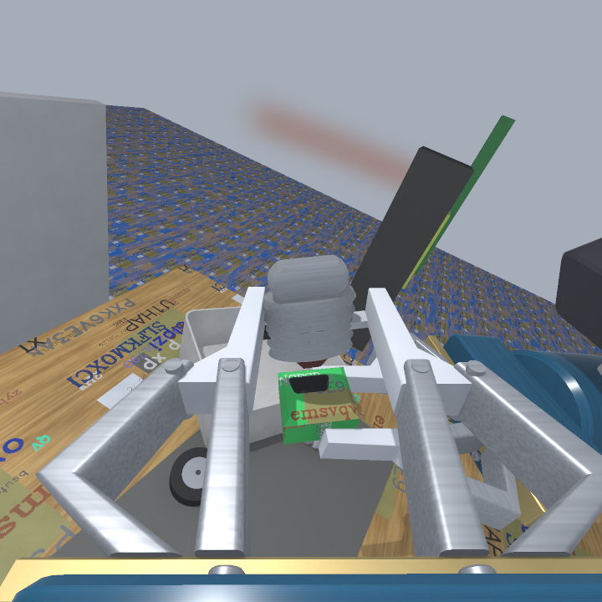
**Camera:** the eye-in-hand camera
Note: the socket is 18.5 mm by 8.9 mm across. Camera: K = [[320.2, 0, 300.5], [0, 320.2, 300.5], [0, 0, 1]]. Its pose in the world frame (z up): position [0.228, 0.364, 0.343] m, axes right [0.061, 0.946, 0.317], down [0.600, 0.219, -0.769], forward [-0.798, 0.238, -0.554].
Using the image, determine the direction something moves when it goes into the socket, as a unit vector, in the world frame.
[0.00, 0.30, -0.96]

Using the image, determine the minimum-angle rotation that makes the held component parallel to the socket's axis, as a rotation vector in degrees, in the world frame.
[-4, 0, 0]

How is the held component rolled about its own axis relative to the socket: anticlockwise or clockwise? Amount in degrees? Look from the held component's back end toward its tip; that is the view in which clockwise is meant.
Clockwise, 1 degree

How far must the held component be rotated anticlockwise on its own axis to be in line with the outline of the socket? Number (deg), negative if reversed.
1
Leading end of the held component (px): x=311, y=363
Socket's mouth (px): x=309, y=383
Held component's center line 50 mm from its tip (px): x=307, y=266
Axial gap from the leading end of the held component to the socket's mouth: 14.1 mm
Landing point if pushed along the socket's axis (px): x=310, y=384
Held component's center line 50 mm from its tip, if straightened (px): x=317, y=265
